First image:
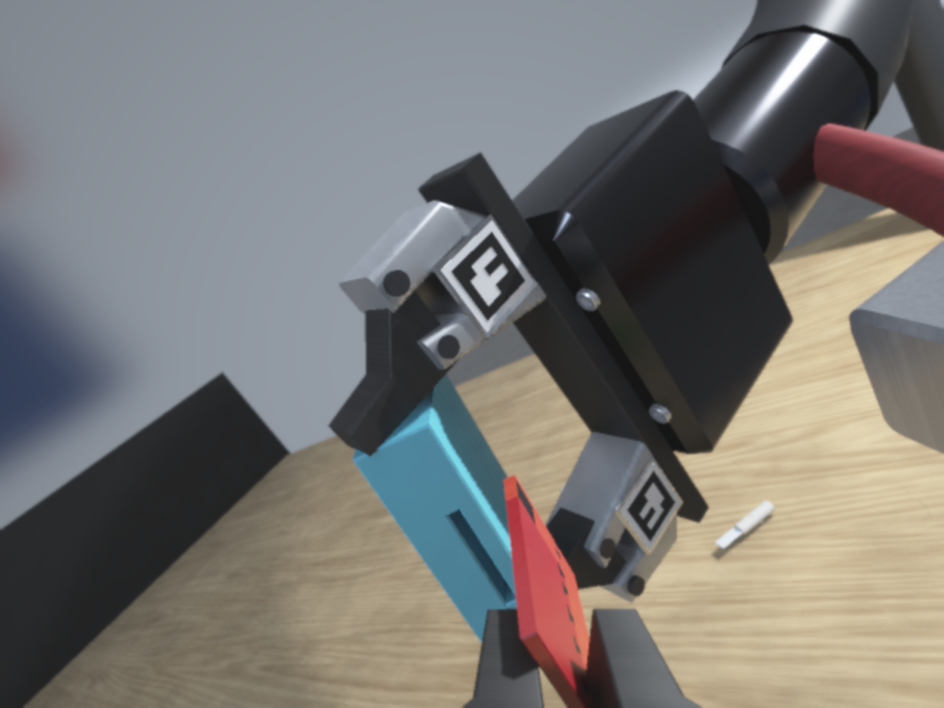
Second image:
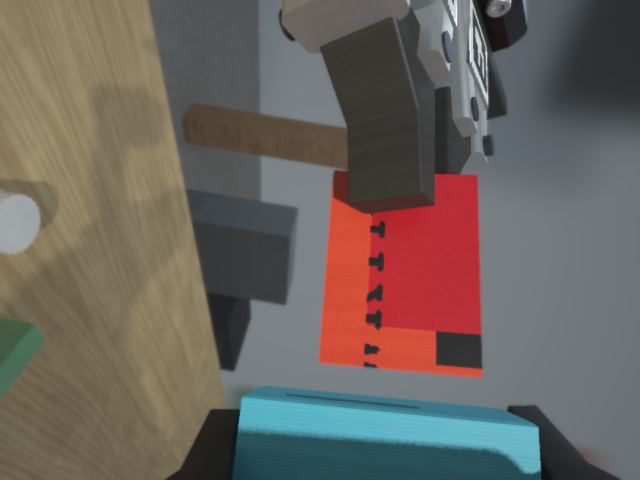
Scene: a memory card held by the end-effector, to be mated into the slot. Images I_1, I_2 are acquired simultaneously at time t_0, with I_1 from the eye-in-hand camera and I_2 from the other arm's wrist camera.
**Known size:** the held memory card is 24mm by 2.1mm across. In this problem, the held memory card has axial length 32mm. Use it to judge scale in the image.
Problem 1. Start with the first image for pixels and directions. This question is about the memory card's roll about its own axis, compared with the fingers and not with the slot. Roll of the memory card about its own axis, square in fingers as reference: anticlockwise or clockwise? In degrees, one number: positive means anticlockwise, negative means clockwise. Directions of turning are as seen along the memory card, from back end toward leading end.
28
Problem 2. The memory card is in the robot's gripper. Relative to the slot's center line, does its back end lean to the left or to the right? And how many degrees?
0°
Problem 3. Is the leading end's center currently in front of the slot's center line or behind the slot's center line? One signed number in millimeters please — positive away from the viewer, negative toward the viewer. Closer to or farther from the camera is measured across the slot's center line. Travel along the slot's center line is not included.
-11.8
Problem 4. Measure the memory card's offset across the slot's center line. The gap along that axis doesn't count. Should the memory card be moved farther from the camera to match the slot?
Yes
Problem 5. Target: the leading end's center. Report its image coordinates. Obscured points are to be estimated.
x=540, y=528
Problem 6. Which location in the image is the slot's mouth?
x=483, y=559
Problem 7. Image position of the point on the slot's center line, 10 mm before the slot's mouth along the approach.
x=485, y=599
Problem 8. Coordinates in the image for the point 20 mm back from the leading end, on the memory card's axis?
x=557, y=621
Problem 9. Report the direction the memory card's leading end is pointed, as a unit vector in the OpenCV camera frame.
[-0.01, -0.37, 0.93]
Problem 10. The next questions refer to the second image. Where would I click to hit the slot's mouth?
x=350, y=401
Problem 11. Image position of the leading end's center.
x=398, y=369
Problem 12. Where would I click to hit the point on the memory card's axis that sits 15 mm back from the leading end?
x=400, y=271
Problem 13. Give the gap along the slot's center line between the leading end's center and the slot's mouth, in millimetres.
7.0 mm
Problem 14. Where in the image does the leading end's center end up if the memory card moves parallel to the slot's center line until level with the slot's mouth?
x=396, y=420
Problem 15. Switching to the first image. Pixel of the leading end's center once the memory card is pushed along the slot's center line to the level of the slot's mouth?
x=535, y=503
